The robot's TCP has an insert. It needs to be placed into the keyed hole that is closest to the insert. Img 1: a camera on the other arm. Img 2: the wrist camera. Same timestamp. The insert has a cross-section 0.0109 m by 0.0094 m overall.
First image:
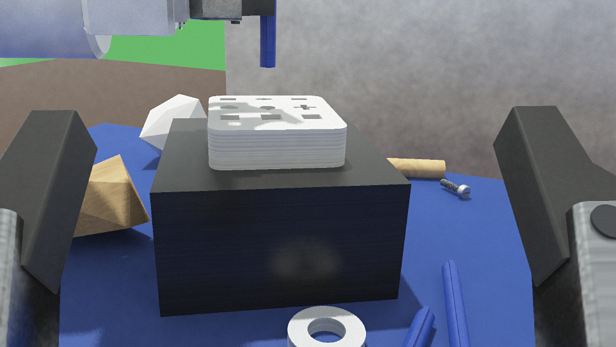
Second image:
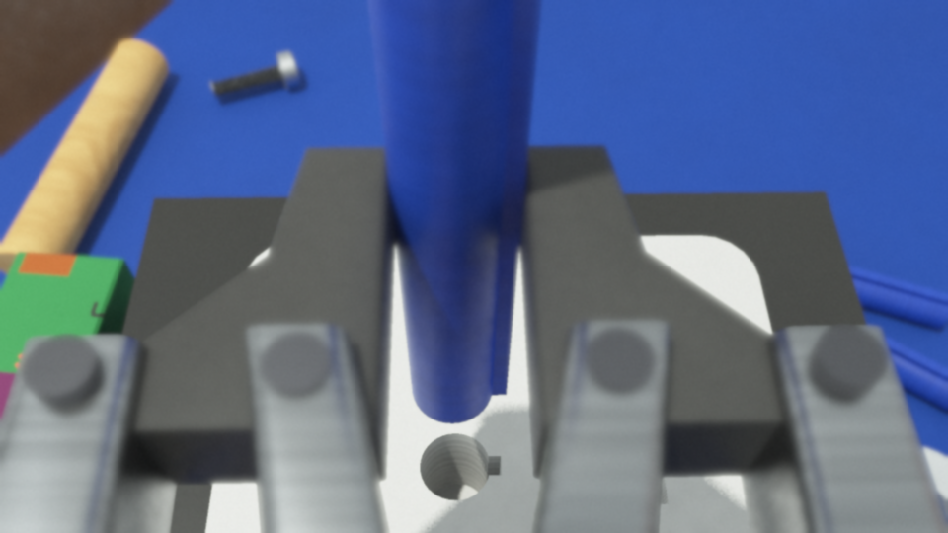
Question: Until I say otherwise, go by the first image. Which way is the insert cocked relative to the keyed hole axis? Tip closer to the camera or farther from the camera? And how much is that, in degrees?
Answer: 0 degrees
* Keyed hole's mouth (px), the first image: (267, 107)
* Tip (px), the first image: (267, 66)
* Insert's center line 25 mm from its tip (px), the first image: (268, 21)
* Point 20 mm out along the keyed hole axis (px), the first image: (267, 73)
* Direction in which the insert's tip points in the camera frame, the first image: [-0.03, 0.93, 0.36]
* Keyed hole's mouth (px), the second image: (454, 466)
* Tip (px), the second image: (452, 386)
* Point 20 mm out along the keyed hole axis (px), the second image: (453, 402)
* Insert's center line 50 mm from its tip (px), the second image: (444, 58)
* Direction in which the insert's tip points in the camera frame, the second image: [-0.01, 0.56, 0.83]
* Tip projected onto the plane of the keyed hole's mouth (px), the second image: (454, 466)
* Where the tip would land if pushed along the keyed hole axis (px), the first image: (267, 107)
